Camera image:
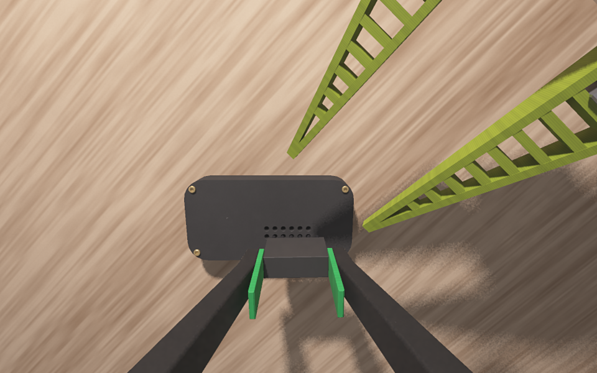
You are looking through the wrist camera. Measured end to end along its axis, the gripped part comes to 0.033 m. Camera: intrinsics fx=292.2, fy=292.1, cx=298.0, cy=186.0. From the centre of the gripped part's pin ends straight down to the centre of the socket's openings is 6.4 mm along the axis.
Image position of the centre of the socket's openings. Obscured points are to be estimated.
[287, 232]
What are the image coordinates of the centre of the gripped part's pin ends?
[295, 240]
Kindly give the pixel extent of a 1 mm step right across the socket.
1.6
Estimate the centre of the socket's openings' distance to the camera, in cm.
18.1 cm
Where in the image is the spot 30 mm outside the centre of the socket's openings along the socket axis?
[286, 254]
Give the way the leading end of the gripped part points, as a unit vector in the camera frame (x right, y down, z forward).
[-0.02, -0.21, 0.98]
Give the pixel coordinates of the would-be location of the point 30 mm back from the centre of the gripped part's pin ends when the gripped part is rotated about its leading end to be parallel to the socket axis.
[295, 264]
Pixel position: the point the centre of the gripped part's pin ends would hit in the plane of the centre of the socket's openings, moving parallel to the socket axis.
[295, 236]
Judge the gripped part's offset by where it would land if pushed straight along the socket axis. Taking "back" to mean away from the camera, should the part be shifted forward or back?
forward
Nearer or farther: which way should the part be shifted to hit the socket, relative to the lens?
Nearer
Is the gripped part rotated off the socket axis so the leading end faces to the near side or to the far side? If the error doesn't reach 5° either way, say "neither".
neither
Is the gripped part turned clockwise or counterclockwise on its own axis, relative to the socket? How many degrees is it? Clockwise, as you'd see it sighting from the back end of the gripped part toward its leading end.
Counterclockwise, 1°
